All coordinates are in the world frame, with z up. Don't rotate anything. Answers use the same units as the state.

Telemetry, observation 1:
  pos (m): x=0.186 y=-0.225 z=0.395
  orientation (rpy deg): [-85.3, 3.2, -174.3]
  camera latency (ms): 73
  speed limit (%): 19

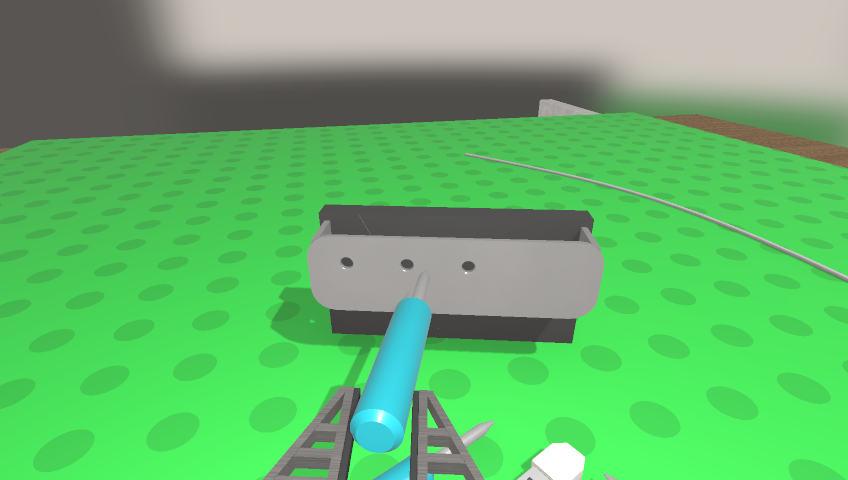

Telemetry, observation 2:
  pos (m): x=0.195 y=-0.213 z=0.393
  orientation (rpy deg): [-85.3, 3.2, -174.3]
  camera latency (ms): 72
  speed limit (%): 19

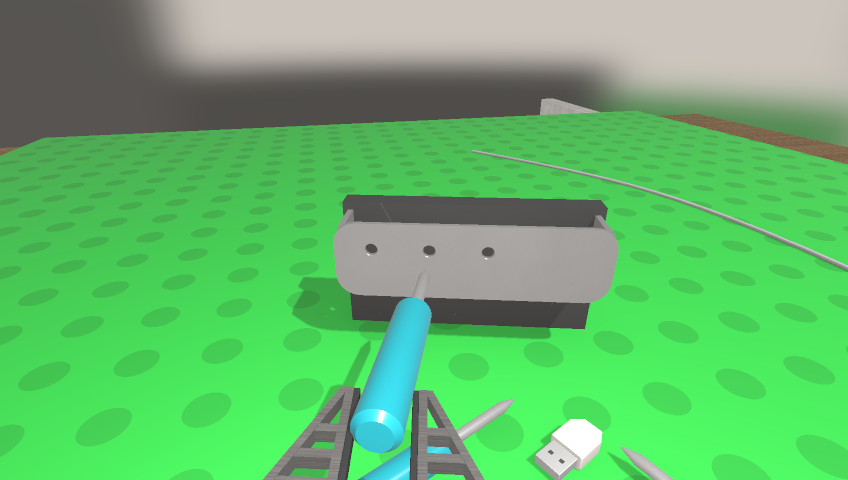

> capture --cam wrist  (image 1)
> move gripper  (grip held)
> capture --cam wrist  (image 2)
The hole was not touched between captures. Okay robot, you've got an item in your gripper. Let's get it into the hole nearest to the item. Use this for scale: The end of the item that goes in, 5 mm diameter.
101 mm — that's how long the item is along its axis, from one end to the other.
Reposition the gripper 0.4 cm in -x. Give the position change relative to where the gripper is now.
x=-0.004 y=0.000 z=0.000
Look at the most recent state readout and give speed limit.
19%
